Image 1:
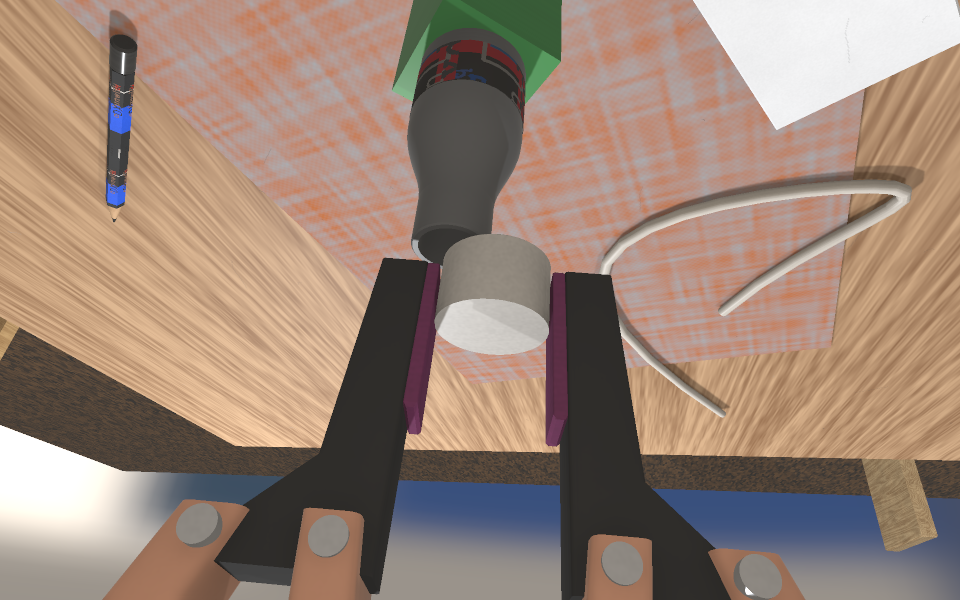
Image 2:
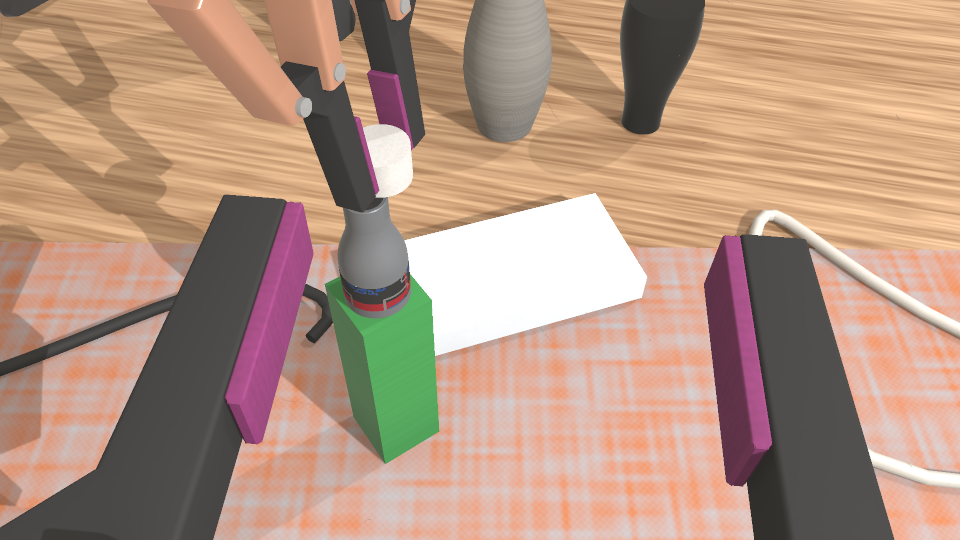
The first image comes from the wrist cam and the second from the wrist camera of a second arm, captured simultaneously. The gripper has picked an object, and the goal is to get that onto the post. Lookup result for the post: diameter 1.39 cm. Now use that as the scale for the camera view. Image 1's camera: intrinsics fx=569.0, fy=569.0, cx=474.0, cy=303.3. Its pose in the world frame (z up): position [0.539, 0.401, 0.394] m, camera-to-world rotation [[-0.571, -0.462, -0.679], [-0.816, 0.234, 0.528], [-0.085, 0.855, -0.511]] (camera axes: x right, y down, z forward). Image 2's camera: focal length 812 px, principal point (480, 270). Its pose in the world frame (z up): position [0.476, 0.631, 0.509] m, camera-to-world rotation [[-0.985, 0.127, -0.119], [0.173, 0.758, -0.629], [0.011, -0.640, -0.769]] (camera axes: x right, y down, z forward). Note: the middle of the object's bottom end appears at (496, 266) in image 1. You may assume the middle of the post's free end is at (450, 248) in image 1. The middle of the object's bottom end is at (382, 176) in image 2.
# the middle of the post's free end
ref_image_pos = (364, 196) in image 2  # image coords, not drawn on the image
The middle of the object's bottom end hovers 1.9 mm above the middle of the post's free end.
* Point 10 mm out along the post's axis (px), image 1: (443, 297)
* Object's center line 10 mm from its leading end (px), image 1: (492, 315)
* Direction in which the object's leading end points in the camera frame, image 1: [0.09, -0.85, 0.52]
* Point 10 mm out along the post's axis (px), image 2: (361, 172)
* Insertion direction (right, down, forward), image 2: [-0.01, 0.64, 0.77]
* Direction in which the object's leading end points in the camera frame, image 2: [0.00, 0.64, 0.77]
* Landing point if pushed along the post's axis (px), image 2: (382, 180)
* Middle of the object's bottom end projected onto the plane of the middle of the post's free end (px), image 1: (497, 257)
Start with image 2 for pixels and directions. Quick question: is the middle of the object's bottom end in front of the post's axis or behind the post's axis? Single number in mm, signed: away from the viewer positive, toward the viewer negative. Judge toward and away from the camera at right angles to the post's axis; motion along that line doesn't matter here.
5.9
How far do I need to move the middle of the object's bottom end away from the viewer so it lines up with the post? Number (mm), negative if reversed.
-5.9
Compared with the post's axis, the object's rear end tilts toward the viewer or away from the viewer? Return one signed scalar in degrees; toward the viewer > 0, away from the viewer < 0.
0.2
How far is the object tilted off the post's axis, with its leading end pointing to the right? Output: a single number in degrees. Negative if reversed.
0.6
